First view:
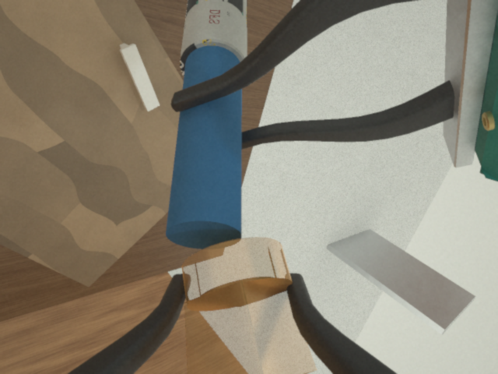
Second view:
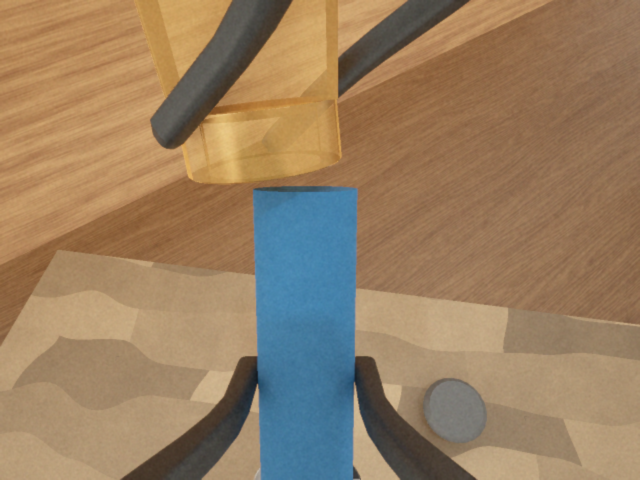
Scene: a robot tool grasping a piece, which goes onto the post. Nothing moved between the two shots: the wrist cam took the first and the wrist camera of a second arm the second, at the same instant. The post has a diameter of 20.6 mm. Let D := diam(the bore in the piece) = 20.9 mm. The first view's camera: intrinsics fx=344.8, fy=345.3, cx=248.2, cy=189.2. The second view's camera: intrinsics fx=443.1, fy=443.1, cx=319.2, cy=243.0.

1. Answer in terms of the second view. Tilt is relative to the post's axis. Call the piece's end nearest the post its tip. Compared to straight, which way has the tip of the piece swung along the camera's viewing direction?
Away from the camera
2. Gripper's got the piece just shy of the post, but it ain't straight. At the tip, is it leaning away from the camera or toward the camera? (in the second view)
Away
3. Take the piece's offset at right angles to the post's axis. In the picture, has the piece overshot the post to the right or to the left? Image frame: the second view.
It has overshot to the left.
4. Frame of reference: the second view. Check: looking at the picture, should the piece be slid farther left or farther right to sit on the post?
Farther right
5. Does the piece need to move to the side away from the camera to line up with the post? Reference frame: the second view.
Yes
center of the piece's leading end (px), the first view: (232, 257)
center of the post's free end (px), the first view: (204, 236)
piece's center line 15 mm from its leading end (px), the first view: (244, 312)
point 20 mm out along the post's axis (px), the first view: (199, 313)
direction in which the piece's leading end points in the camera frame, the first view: [-0.22, -0.86, 0.47]
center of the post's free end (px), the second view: (305, 188)
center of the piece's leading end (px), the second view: (266, 165)
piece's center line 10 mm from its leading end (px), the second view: (257, 109)
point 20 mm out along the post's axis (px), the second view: (304, 82)
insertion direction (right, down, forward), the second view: [0.00, 0.98, 0.18]
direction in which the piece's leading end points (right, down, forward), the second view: [0.10, 0.93, 0.36]
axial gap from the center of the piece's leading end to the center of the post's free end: 4.6 mm
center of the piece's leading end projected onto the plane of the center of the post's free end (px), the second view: (266, 190)
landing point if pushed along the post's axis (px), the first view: (232, 241)
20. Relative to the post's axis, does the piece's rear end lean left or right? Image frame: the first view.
right
